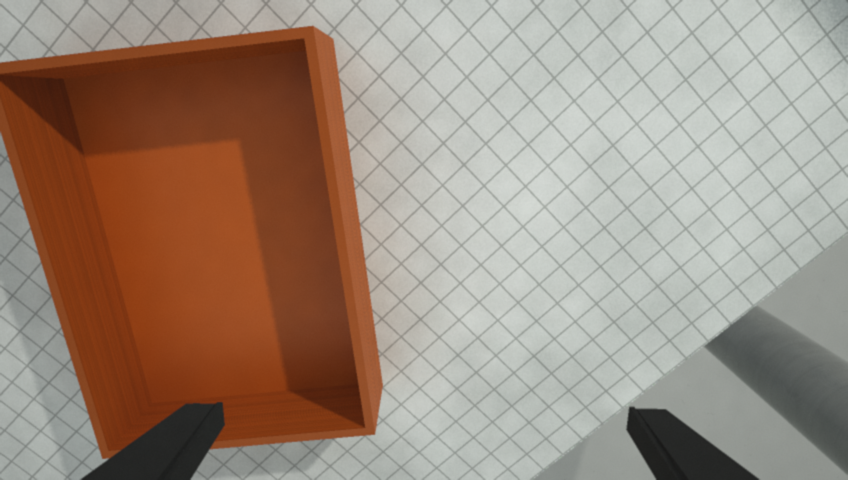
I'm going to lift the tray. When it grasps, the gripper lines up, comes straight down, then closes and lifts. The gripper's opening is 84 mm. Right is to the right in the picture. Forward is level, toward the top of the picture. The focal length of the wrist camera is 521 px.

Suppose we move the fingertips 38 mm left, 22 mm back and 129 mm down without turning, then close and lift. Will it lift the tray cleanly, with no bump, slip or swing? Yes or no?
Yes

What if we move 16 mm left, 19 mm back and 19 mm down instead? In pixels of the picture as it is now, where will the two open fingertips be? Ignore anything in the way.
[198, 435] and [528, 439]

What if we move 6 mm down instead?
[235, 396] and [616, 400]

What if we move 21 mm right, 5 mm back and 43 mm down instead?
[352, 341] and [642, 345]
